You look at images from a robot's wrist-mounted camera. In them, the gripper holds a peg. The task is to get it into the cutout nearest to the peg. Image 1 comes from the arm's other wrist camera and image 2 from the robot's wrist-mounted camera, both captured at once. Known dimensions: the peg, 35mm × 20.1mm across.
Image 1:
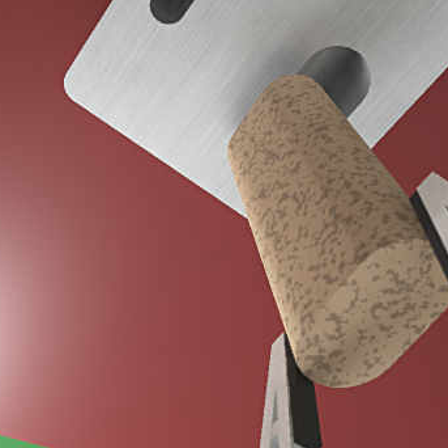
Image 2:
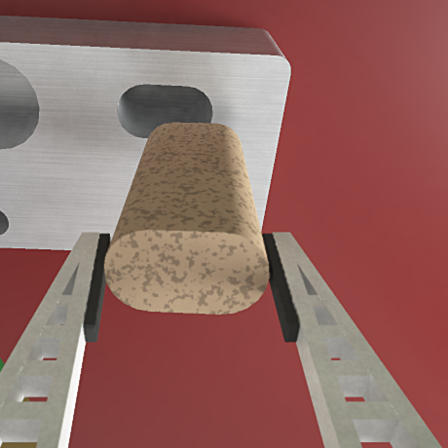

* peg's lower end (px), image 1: [276, 129]
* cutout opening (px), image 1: [317, 101]
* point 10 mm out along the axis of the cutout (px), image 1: [321, 112]
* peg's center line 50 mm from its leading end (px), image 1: [320, 213]
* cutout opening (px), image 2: [164, 113]
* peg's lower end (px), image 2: [193, 149]
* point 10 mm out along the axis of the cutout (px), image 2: [164, 123]
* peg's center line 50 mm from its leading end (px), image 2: [190, 203]
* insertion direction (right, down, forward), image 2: [0.00, -0.57, 0.82]
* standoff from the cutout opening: 13.9 mm
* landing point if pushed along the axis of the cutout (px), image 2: [191, 134]
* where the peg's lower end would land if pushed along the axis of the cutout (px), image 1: [274, 113]
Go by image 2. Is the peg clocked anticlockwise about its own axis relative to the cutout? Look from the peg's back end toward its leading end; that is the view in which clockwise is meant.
yes
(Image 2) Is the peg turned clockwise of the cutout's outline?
No.
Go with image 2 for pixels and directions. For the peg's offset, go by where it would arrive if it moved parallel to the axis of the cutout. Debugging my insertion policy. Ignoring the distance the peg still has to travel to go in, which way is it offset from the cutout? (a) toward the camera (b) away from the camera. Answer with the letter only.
b
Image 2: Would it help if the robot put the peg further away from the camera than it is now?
No
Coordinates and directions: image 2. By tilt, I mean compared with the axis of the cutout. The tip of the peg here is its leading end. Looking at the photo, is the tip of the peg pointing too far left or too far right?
It's pointing too far right.
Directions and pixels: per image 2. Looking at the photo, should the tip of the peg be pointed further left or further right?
It should be pointed further left.
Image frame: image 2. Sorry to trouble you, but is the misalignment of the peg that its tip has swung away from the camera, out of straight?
Yes
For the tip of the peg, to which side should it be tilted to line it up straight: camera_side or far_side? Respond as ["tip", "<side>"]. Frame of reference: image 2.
["tip", "camera_side"]
